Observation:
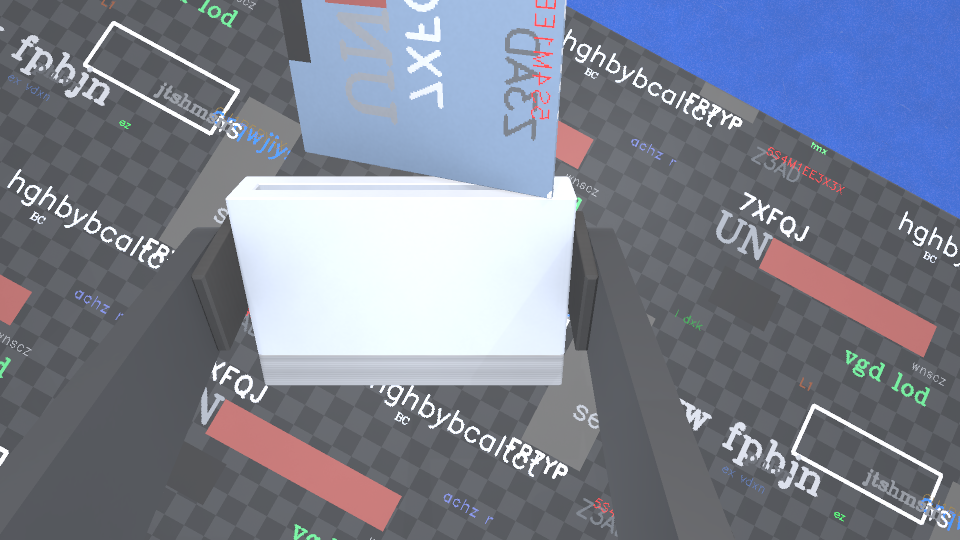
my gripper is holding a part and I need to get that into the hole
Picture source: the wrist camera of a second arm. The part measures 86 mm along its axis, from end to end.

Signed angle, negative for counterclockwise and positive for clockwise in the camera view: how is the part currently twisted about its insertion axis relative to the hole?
23°

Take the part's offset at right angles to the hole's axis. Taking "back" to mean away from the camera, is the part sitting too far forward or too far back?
too far back

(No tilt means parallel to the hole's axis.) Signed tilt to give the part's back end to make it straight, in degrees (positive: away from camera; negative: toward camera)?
+6°

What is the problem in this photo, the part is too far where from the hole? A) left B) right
B

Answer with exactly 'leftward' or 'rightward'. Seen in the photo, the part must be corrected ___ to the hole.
leftward

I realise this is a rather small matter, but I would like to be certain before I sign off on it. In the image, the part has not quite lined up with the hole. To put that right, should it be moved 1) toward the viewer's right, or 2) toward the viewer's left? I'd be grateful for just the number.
2
